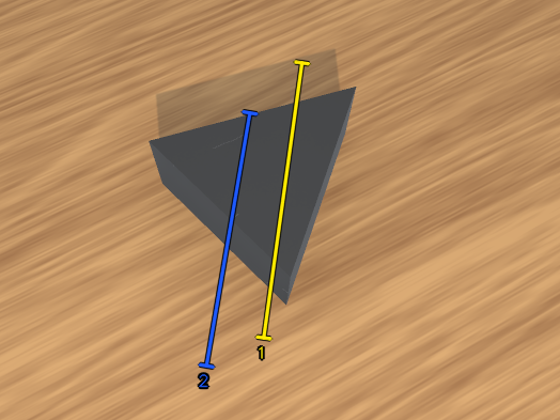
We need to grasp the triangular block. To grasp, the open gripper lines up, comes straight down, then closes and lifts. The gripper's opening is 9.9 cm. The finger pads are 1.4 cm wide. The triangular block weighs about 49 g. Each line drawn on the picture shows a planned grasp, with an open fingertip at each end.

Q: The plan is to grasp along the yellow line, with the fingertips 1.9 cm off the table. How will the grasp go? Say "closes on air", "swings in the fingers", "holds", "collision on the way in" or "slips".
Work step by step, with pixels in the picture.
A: Open fingertips: [263, 337] and [302, 62]
Way in: clear.
The fingers overlap it by 1.0 cm from their tips.
Width at the pads: 6.2 cm
Once gripped, the pads press on it about 15° from head-on.
Weight: about 49 g
Center of mass: [265, 185], 0.9 cm horizontally from the middle of where it's gripped
The pads can hold that.
Answer: holds
